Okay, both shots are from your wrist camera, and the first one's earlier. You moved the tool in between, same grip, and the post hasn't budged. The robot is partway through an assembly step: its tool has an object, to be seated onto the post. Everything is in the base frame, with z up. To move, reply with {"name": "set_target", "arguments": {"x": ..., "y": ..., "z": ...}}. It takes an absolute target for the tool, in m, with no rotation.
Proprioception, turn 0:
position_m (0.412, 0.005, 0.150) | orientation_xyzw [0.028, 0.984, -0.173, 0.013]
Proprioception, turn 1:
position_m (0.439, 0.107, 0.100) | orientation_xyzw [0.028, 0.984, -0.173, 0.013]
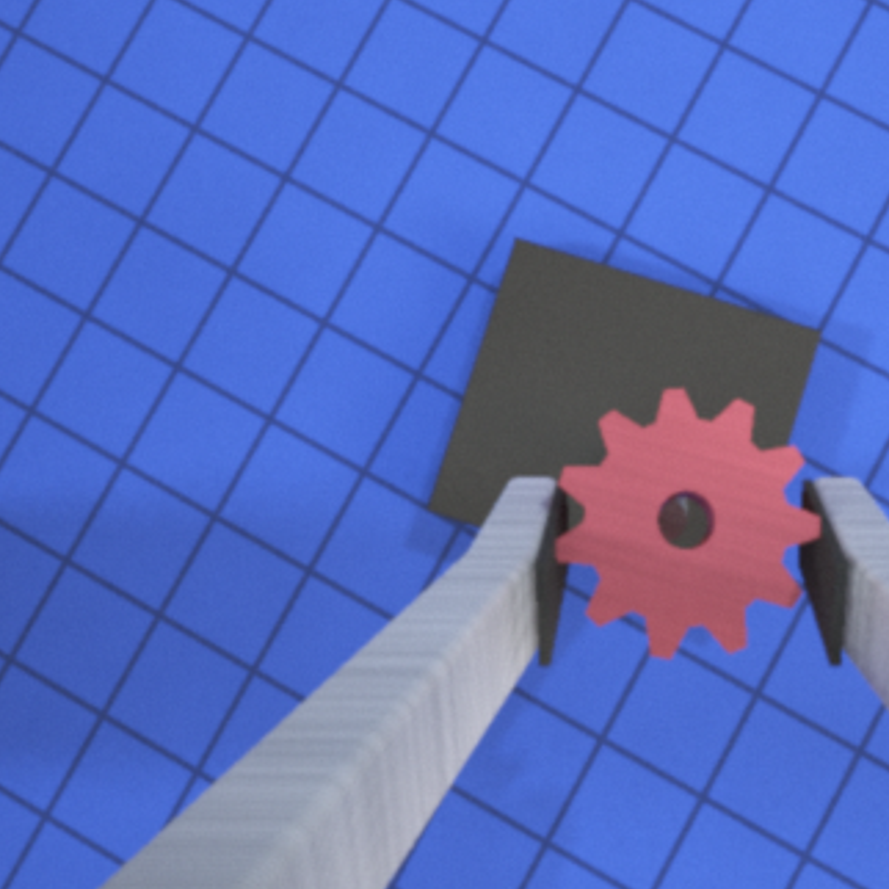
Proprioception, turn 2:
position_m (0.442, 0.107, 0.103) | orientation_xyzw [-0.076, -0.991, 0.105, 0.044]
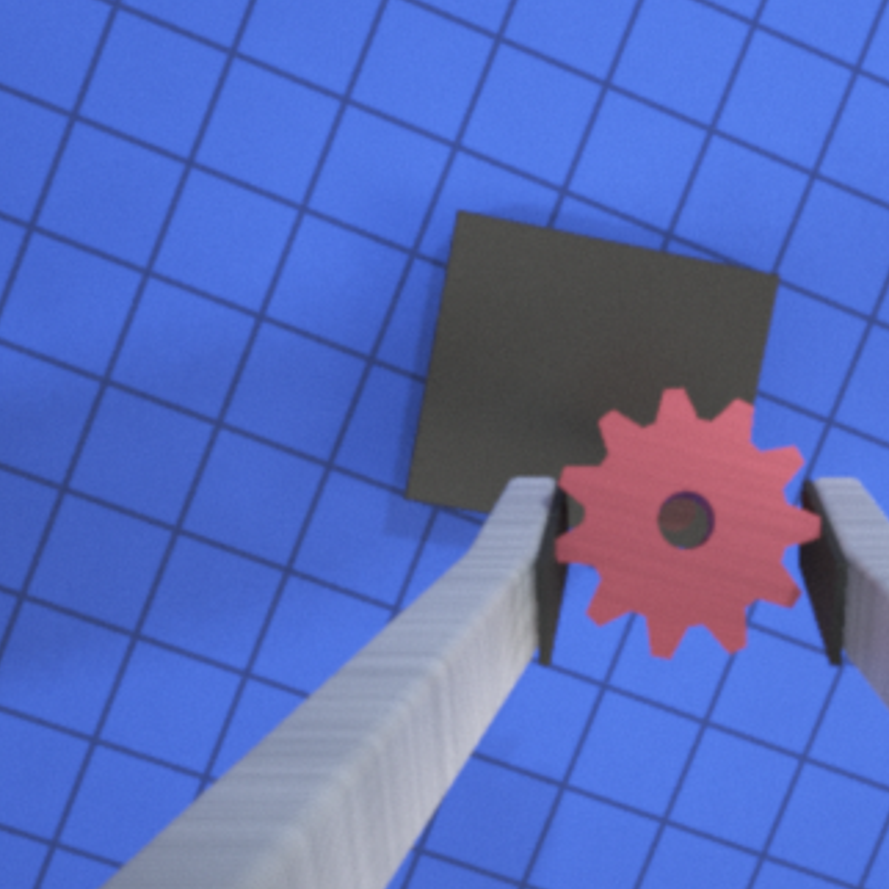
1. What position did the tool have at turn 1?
(0.439, 0.107, 0.100)
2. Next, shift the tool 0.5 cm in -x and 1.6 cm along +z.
{"name": "set_target", "arguments": {"x": 0.437, "y": 0.107, "z": 0.119}}
